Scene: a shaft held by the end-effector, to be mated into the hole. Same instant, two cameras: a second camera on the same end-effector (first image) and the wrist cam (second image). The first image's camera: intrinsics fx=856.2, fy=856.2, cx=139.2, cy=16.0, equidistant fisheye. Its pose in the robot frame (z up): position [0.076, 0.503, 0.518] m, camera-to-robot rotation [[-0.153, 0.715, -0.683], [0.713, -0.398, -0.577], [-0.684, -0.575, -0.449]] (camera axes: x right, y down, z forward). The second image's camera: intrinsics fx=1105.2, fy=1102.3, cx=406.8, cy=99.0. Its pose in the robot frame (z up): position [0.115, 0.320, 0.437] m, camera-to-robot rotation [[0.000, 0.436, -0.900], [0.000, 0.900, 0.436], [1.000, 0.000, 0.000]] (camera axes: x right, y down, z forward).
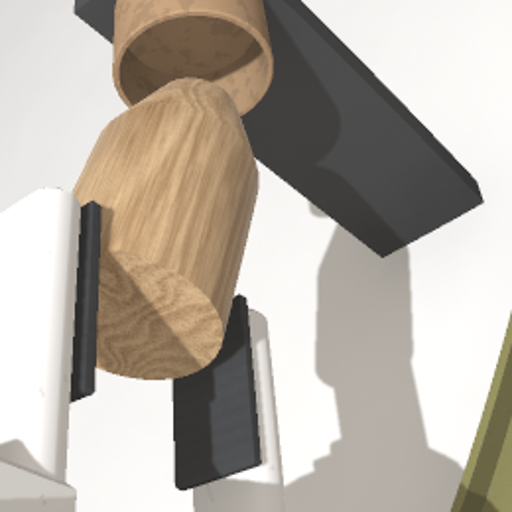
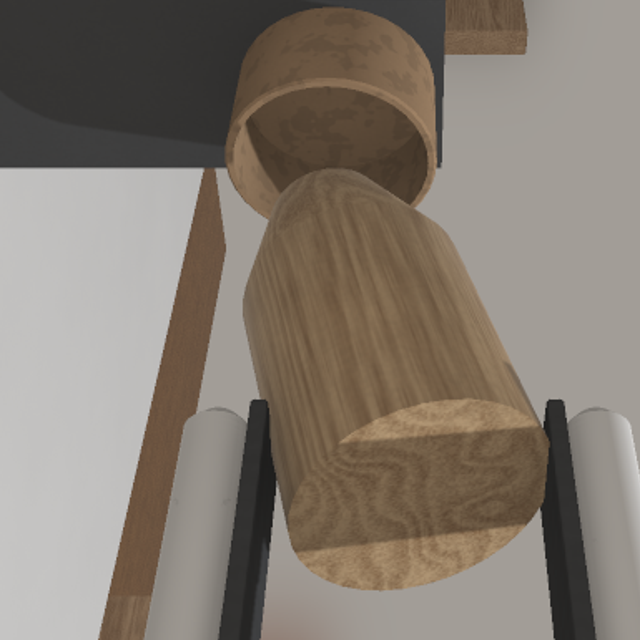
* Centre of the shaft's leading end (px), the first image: (196, 113)
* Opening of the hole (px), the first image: (193, 74)
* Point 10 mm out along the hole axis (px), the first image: (195, 108)
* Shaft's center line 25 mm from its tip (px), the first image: (166, 198)
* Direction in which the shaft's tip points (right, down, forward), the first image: [0.25, -0.50, 0.83]
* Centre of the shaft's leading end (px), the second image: (327, 214)
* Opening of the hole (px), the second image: (330, 163)
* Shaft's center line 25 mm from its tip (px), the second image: (366, 328)
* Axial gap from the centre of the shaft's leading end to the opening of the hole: 11.5 mm
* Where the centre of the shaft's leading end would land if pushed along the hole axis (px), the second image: (331, 163)
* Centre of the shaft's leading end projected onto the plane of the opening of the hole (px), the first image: (193, 74)
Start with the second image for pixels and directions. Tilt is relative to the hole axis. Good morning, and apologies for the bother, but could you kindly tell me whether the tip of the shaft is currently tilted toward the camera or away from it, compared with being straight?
Away
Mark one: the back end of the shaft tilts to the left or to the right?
right
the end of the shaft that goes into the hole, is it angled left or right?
left
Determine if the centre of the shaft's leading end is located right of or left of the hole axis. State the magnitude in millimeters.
0.1 mm right
